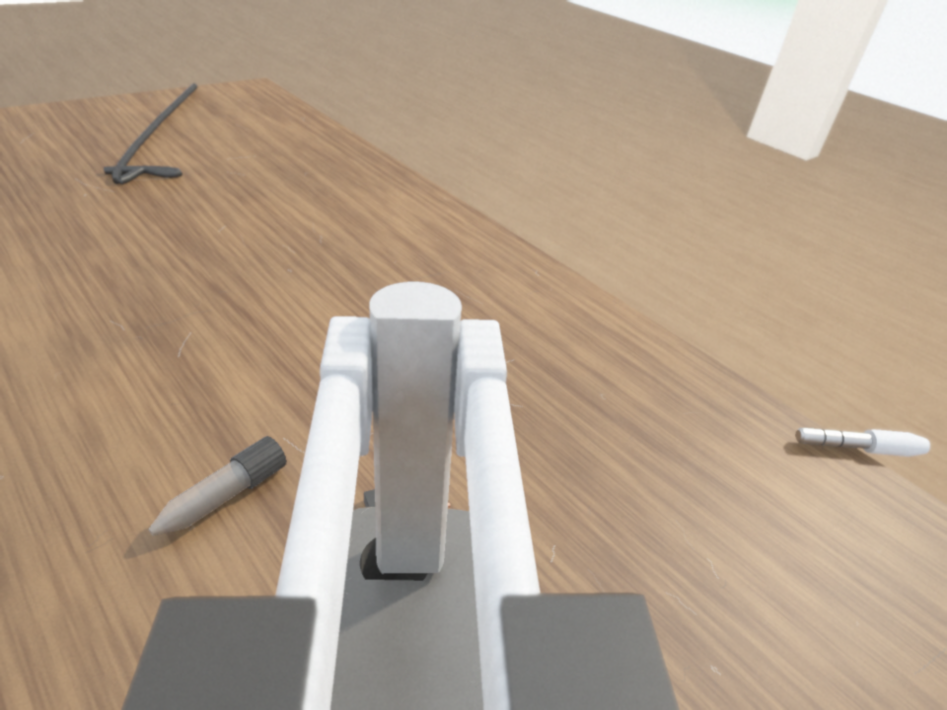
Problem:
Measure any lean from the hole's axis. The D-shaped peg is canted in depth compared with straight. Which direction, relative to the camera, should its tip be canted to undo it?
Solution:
Away from the camera
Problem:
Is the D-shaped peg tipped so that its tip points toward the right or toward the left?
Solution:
Its tip points toward the right.
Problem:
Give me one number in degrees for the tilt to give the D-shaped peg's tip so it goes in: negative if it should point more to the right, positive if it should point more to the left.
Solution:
+2°
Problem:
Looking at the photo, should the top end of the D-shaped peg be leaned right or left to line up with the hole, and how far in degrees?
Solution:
Right, 2°
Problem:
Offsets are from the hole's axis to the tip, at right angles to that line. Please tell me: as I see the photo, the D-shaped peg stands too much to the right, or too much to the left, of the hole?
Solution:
Too much to the right
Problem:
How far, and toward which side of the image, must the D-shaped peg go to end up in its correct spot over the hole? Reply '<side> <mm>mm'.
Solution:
left 3.5mm
